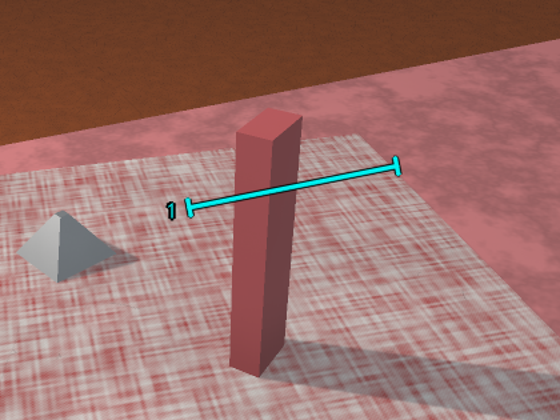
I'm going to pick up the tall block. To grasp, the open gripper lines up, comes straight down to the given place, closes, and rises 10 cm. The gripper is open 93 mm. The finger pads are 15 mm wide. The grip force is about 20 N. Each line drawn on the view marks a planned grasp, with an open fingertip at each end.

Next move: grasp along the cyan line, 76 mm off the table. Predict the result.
A finger catches its edge, and pushes it aside.
